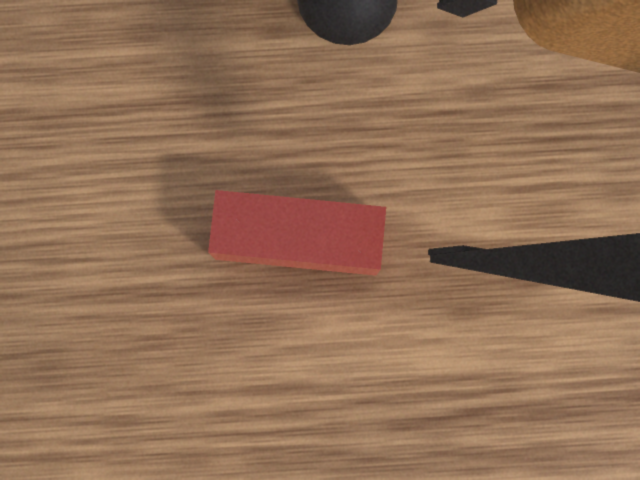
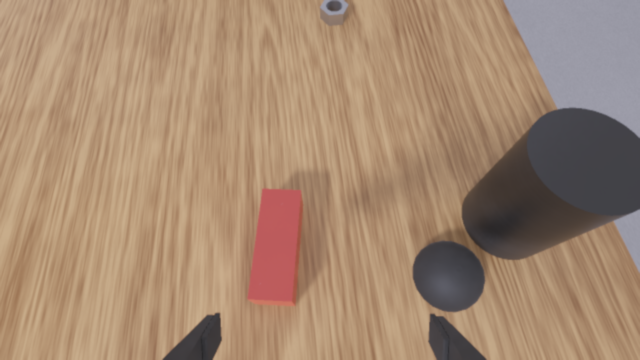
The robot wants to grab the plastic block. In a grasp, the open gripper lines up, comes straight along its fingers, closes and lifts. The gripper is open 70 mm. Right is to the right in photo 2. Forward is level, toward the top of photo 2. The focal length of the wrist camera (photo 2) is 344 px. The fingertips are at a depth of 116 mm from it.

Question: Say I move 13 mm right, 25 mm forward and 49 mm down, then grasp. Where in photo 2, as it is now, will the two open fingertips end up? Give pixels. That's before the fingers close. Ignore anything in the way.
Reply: [279, 275] and [420, 276]

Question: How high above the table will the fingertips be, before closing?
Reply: 16 mm

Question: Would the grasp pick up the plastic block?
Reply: No.

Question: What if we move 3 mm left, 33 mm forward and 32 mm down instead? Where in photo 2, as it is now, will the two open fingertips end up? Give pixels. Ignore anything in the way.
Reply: [241, 251] and [392, 252]

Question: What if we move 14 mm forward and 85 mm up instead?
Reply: [63, 179] and [590, 179]
